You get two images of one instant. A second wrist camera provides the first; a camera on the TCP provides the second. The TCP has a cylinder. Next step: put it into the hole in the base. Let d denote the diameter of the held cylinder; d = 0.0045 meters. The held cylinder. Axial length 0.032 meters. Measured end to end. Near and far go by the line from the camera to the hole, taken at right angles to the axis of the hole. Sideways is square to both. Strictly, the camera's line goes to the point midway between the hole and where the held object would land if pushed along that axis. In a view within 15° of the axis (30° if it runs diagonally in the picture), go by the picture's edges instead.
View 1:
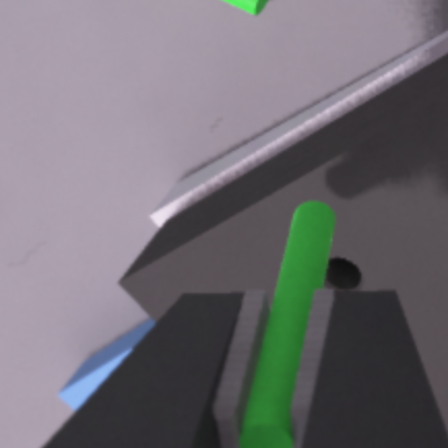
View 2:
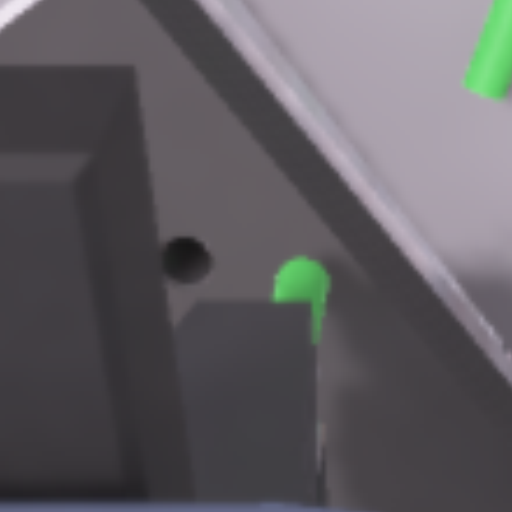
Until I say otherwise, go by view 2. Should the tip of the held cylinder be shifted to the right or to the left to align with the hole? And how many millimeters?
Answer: left, 10 mm
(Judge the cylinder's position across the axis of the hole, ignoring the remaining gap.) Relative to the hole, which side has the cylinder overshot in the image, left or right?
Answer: Right
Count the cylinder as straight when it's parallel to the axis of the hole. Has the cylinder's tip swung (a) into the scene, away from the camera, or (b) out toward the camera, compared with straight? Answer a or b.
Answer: b
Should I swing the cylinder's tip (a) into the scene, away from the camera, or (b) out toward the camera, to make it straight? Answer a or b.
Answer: a
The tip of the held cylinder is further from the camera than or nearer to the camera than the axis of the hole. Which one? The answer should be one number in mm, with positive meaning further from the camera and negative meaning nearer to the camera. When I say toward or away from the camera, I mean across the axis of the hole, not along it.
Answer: -5
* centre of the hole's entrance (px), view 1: (340, 276)
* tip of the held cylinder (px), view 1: (314, 218)
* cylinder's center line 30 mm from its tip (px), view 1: (270, 423)
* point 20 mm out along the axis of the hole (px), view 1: (277, 397)
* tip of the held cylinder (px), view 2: (303, 279)
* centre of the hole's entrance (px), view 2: (185, 262)
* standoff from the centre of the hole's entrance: 5 mm
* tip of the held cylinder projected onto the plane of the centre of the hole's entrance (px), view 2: (310, 258)
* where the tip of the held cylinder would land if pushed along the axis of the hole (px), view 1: (329, 193)
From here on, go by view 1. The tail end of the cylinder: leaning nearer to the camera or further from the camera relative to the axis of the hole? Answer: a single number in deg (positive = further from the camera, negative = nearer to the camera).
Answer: -6
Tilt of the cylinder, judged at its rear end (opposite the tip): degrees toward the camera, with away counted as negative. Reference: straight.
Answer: 6°
